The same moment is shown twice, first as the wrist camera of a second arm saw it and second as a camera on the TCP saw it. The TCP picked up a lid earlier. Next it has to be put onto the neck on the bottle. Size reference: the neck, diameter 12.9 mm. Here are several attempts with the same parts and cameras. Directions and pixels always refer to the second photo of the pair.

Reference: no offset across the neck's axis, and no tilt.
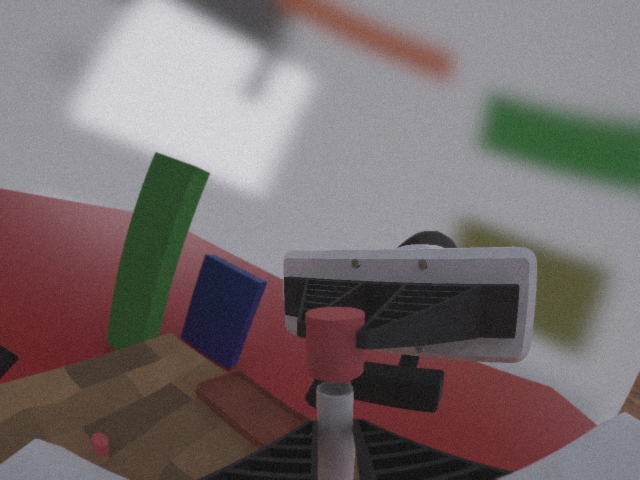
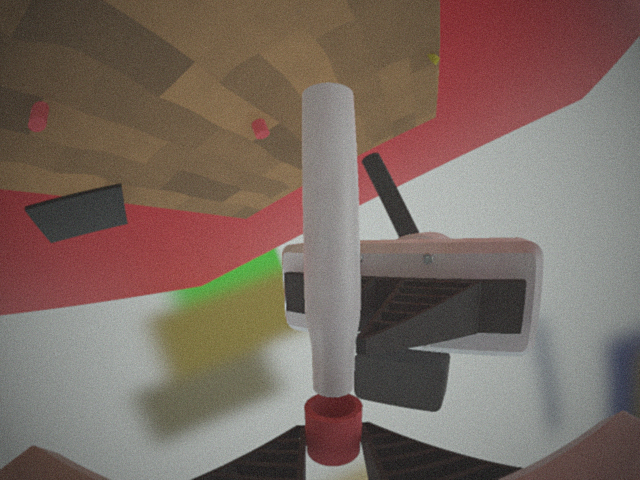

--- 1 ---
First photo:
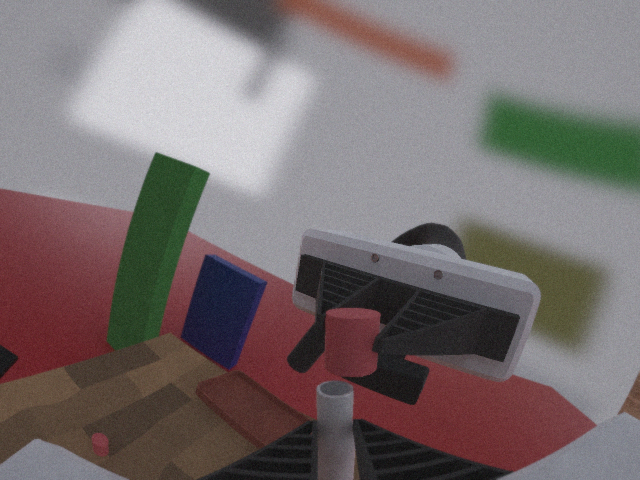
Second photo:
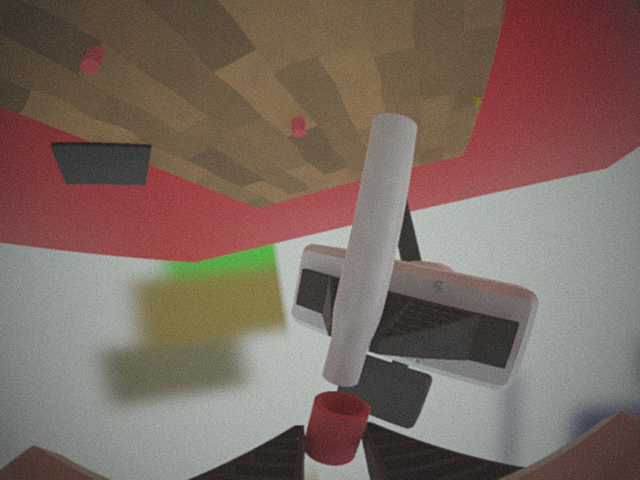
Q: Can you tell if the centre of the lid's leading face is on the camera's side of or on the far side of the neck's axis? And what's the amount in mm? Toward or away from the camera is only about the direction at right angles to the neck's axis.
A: 8.0 mm to the camera's side

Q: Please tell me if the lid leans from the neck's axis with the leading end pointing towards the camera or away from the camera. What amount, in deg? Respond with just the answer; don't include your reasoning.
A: 2° away

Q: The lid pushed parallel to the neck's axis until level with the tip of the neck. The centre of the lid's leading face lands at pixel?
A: (346, 390)

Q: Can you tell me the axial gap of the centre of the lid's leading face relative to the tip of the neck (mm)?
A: 5.4

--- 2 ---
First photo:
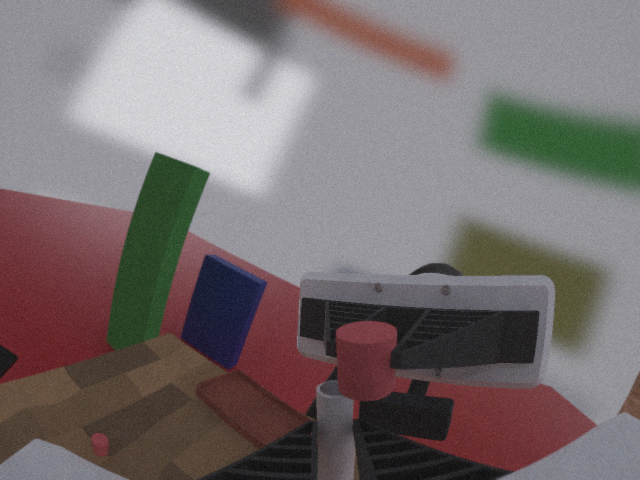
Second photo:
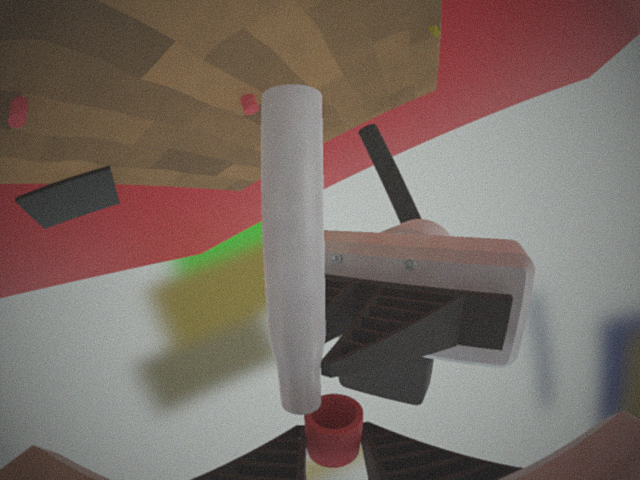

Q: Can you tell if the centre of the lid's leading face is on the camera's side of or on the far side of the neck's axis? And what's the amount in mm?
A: 3.1 mm to the camera's side

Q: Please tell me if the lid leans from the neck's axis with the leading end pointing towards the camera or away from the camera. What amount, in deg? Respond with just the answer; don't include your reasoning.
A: 5° towards

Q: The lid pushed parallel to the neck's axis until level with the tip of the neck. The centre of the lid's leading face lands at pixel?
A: (333, 407)

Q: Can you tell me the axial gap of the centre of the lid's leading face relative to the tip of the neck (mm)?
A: 2.1

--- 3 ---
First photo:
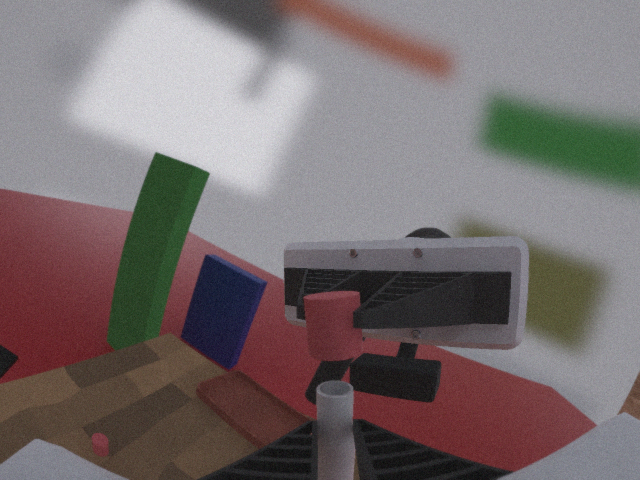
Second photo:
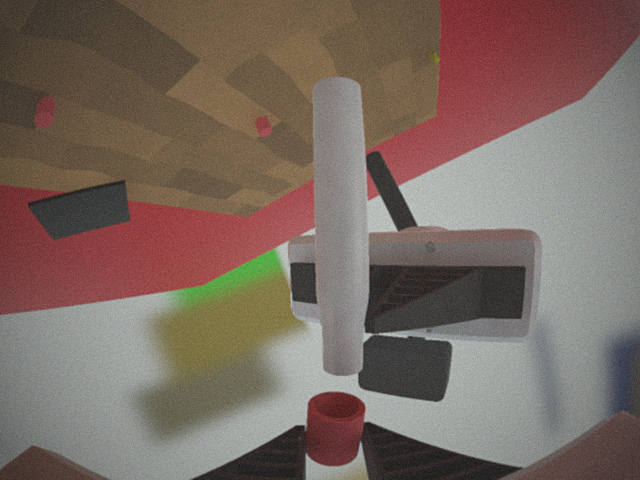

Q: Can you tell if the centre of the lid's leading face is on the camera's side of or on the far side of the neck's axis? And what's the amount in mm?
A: 4.5 mm to the camera's side

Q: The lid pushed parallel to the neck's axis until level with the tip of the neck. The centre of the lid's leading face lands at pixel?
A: (336, 373)

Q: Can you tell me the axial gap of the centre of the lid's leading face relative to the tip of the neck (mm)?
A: 12.2

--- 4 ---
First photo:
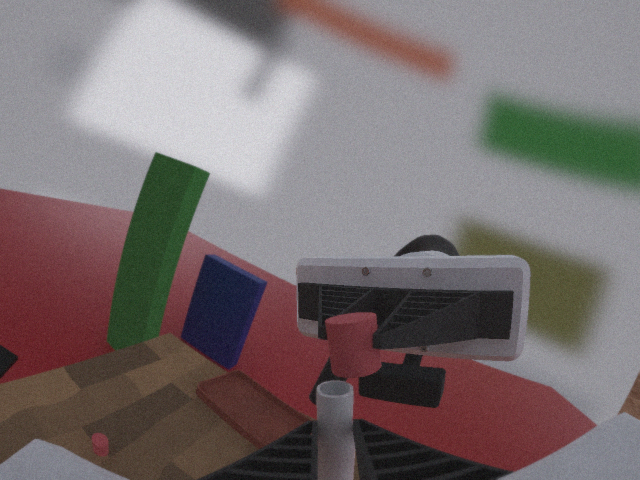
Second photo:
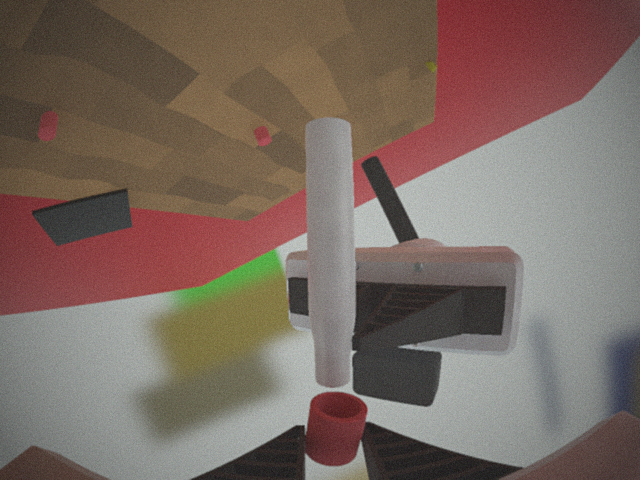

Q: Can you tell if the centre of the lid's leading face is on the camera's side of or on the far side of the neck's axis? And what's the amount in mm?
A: 14.0 mm to the camera's side

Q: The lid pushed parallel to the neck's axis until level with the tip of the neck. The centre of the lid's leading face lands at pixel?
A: (339, 399)

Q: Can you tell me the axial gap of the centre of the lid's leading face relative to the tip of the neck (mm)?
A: 2.4

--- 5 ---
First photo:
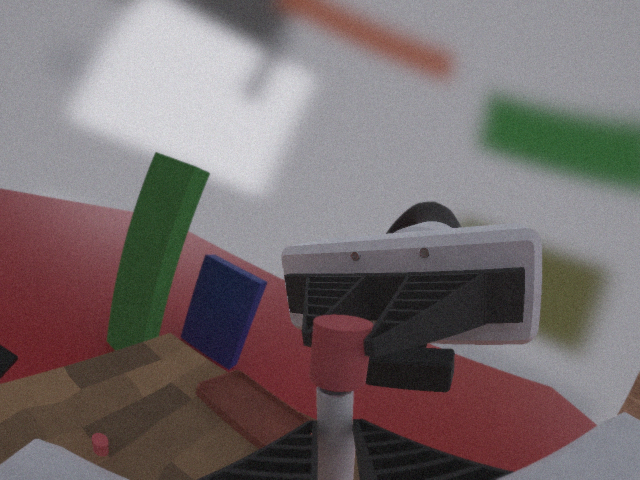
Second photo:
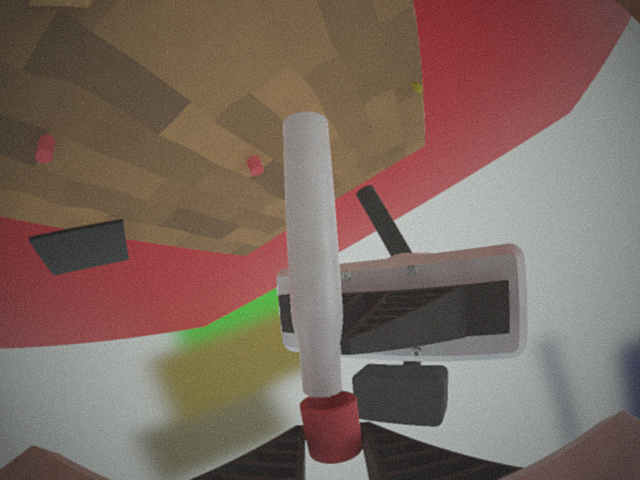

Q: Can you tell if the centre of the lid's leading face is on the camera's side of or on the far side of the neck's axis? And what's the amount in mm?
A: 0.8 mm to the far side

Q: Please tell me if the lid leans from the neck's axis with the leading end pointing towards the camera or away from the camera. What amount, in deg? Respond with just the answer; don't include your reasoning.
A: 3° away

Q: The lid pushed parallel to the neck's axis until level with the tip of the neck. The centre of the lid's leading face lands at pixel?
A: (326, 388)

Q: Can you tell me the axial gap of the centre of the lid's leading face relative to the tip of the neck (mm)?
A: 4.5
